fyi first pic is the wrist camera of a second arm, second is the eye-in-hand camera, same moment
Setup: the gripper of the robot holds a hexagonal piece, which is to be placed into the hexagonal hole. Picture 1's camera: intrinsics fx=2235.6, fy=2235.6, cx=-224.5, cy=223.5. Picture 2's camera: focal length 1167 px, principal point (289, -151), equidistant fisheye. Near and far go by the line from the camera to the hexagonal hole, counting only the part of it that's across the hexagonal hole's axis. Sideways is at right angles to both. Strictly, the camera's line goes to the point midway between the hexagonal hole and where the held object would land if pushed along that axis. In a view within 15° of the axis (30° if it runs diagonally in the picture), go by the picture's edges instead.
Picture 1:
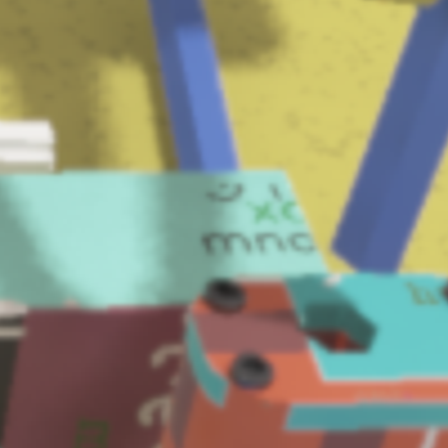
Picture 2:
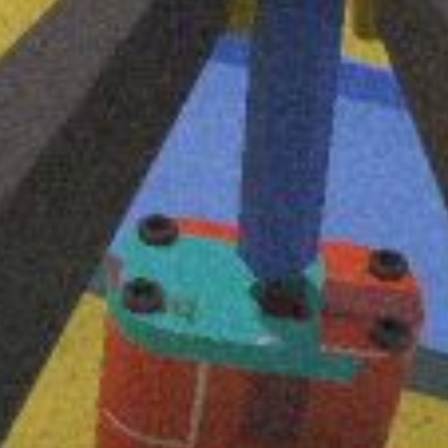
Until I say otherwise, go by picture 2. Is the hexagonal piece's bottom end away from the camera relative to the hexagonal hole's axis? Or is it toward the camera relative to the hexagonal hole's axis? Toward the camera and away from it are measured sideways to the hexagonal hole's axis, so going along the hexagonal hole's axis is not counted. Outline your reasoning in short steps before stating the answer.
Picture 2: leading end at (276, 257), hexagonal hole at (287, 295)
Picture 1: leading end at (365, 254), hexagonal hole at (338, 327)
Let g be the gap along the axis, d the offset away from picture 2's camera, and s the offset to the right in picture 2
s ≈ -2.6 mm
In picture 2 it looks 5.0 mm out along the axis: 0.76 g + 0.65 d + 0.01 s = 5.0
In picture 1 it looks 11.0 mm out along the axis: 0.78 g - 0.59 d - 0.23 s = 11.0
Solving: g = 10.2 mm, d = -4.2 mm
Answer: Toward

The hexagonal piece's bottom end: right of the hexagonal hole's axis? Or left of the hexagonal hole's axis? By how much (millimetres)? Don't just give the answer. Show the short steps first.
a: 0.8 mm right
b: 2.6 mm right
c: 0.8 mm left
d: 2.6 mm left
Leading end at (276, 257), hexagonal hole at (287, 295)
Gap along the axis ≈ 10.2 mm
Pushed straight in, it lands at (266, 310)
Its miss has a component of 17.6 px left
Scale that way ≈ 6.82 px/mm
Offset = 17.6 / 6.82 = 2.6 mm
Answer: d

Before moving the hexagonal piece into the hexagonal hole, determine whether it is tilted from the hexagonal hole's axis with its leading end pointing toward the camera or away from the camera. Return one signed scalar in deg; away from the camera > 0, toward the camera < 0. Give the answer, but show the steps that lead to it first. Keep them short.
If it were straight, the hexagonal piece would be seen about 51° from end-on
It's seen about 49° from end-on
Its top leans 51 - 49 = 2° toward the camera, so its leading end points away from the camera
Answer: 2

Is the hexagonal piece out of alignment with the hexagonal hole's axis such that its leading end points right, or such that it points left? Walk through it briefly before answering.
Leading end at (276, 257)
30 mm back along its center line: (292, 80)
If it were straight, that would be at (312, 79)
The difference has a component of 19.1 px left
At about 7.83 px/mm, that's 19.1 / 7.83 = 2.4 mm
Its top leans asin(2.4 / 30) = 5° that way, so its leading end points right
Answer: Right
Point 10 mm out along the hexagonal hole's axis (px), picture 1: (353, 274)
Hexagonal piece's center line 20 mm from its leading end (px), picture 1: (409, 138)
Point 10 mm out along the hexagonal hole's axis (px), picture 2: (298, 244)
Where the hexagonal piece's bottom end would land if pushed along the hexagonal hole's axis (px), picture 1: (349, 308)
